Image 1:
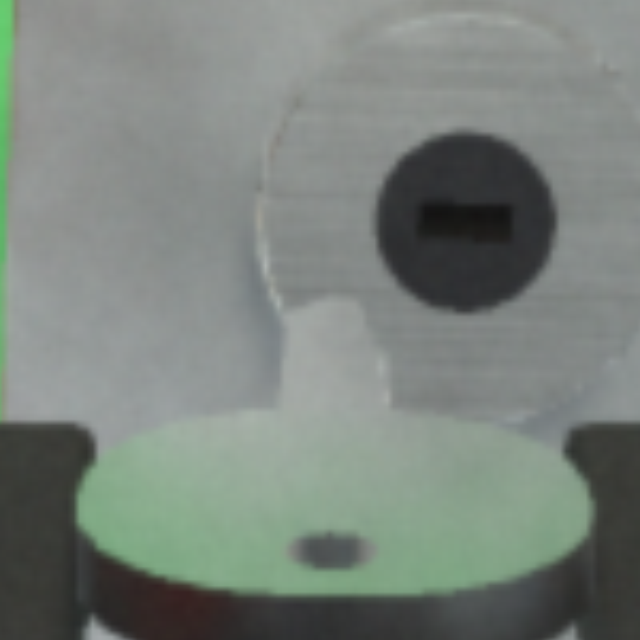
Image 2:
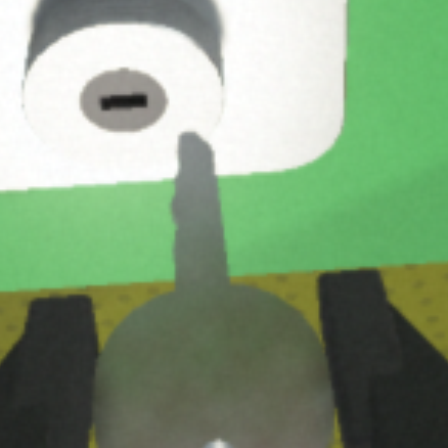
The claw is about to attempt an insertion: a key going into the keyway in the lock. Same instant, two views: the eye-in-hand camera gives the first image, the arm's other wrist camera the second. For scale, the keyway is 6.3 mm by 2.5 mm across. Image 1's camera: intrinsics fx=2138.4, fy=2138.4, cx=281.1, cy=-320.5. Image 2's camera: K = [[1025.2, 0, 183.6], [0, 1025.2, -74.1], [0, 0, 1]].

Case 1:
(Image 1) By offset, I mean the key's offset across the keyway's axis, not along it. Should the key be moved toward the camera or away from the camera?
toward the camera
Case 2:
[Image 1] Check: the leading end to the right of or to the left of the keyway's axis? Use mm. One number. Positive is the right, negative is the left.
-9.1
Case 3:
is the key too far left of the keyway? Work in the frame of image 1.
yes
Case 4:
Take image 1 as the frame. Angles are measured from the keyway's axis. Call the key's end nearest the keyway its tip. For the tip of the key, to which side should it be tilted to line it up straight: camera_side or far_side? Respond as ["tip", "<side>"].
["tip", "camera_side"]
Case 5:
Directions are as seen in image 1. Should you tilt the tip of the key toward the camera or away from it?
toward
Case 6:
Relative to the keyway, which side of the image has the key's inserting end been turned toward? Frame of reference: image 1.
Right
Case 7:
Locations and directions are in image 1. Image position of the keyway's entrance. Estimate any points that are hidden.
(465, 222)
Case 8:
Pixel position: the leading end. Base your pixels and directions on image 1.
(339, 317)
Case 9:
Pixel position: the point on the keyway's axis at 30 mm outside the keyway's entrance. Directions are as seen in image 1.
(514, 380)
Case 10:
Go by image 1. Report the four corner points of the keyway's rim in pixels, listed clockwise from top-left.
(418, 201), (513, 204), (512, 242), (416, 239)
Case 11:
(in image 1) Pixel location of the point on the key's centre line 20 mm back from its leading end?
(336, 425)
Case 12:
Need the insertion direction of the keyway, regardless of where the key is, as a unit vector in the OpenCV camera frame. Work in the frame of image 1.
[0.00, -0.02, 1.00]
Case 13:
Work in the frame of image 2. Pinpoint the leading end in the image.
(187, 137)
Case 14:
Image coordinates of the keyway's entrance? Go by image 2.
(123, 101)
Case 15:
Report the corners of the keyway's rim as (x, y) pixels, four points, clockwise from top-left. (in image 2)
(99, 96), (146, 93), (147, 106), (101, 110)
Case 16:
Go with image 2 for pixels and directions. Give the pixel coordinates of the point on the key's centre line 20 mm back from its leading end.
(200, 275)
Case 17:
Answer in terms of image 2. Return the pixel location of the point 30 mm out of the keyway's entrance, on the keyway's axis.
(118, 292)
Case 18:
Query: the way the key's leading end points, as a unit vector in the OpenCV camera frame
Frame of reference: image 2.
[-0.07, -0.59, 0.81]
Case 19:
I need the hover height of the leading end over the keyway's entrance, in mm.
10.5
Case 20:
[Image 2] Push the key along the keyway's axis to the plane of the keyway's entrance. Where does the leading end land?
(185, 79)
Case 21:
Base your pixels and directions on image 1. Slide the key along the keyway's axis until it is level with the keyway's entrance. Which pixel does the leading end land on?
(335, 266)
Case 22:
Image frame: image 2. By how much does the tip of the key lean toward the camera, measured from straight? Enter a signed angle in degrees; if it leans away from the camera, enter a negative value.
2°
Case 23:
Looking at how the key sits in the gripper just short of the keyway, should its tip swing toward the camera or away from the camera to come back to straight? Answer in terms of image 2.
Its tip should swing 2° away from the camera.
